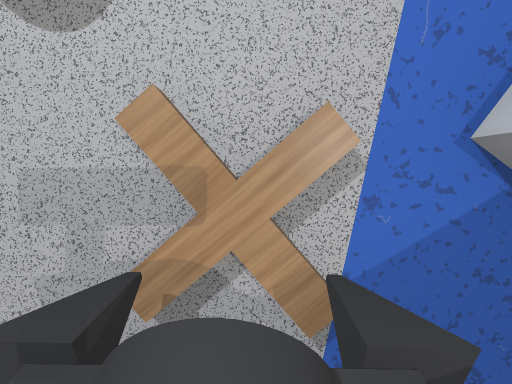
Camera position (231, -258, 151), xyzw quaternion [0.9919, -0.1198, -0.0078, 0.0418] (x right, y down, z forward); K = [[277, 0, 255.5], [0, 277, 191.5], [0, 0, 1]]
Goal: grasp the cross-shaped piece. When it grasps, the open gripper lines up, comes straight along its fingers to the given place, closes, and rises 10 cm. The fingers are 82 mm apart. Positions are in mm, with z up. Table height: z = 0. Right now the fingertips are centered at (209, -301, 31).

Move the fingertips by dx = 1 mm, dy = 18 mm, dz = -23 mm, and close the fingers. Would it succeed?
No

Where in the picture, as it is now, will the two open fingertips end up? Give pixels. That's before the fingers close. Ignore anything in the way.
(153, 225) and (310, 227)
